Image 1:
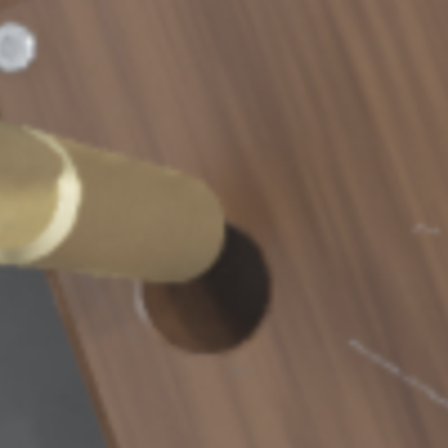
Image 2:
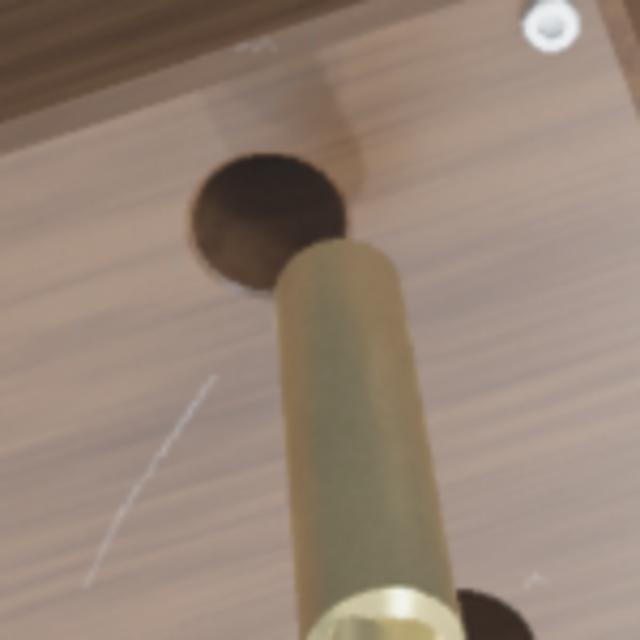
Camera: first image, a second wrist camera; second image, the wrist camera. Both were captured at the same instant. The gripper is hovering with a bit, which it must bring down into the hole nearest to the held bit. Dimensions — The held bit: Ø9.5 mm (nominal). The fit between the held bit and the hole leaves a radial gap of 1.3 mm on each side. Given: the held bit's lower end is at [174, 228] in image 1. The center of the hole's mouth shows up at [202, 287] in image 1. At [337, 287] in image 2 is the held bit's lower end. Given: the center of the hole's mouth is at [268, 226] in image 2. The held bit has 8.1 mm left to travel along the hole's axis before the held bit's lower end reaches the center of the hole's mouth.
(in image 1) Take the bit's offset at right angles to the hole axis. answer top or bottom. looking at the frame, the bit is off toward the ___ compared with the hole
top

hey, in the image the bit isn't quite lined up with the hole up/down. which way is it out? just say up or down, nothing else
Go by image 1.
up

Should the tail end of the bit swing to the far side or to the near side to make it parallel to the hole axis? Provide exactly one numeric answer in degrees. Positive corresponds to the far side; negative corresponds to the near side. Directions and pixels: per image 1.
3

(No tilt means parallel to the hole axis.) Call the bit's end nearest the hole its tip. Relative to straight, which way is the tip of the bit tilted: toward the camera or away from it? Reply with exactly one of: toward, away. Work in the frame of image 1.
away

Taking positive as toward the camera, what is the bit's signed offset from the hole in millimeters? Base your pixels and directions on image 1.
+1.7 mm

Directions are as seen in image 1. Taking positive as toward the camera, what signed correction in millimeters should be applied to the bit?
-1.7 mm

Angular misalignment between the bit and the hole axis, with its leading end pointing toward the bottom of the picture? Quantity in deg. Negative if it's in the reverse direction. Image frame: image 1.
7

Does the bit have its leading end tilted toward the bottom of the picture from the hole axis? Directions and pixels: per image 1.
yes
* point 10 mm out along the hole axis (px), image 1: [165, 298]
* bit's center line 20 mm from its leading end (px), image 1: [95, 212]
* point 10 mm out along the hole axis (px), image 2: [256, 298]
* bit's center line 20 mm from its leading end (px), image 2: [359, 466]
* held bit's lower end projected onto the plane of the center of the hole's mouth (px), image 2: [343, 229]
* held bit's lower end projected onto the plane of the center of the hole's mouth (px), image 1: [204, 221]

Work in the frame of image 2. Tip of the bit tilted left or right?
Left
